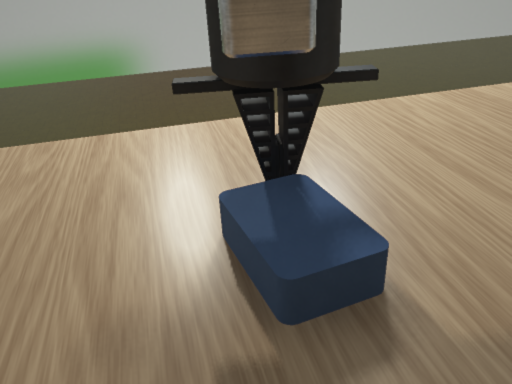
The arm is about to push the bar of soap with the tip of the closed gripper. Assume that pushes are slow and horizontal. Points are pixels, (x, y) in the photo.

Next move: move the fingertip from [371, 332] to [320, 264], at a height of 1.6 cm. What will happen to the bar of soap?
It slides along with almost no turn.
